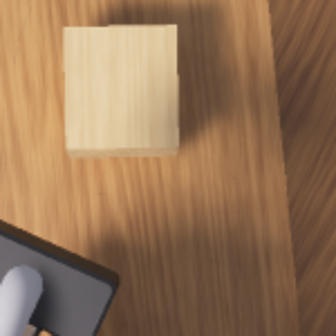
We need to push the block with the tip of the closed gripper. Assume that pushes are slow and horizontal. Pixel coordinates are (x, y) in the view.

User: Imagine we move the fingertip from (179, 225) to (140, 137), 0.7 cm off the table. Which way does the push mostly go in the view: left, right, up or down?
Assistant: up

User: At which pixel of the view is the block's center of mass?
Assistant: (121, 93)

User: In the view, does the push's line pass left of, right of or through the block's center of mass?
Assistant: Through it

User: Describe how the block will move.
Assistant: It slides along with almost no turn.
